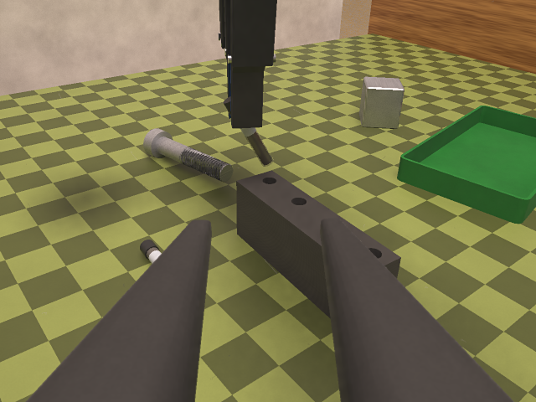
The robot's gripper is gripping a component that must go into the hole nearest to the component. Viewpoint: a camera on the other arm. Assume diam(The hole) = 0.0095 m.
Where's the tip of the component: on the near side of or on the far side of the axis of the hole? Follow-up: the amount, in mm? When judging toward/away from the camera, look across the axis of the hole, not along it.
Near side, 1 mm
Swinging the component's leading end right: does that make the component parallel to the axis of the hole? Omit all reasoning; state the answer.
No
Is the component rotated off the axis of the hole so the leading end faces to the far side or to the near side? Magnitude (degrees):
Far side, 2 degrees
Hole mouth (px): (269, 180)
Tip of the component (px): (268, 163)
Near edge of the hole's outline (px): (269, 184)
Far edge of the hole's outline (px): (269, 177)
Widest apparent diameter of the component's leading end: 11 px
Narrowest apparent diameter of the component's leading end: 5 px
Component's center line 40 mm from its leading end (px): (237, 111)
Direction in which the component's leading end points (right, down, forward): [0.46, 0.75, 0.47]
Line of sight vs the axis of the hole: 62 degrees
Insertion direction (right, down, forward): [-0.03, 0.86, 0.50]
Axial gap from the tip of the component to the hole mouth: 13 mm
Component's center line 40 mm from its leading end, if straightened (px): (269, 103)
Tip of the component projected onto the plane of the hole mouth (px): (267, 181)
